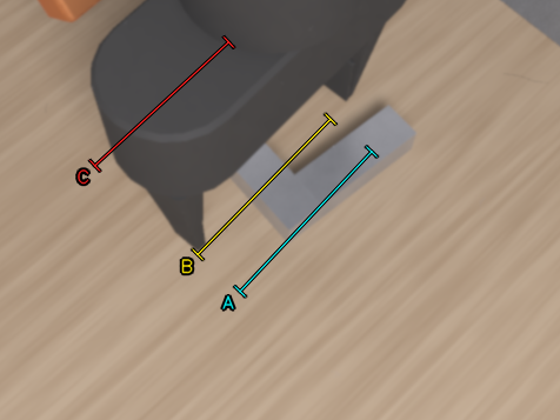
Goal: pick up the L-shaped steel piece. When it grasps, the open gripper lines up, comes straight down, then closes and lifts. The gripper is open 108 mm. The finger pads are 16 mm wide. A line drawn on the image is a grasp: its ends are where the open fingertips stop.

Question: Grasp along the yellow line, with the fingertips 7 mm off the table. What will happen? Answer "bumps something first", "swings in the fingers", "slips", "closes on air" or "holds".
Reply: holds
